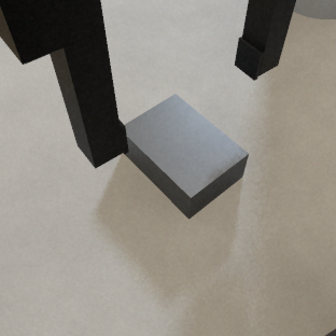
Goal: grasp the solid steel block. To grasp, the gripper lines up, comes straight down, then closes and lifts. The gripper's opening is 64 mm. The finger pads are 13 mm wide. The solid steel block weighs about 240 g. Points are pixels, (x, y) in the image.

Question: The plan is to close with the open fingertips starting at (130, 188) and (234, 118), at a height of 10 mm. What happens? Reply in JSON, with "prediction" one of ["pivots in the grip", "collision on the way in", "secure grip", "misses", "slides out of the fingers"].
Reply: {"prediction": "secure grip"}
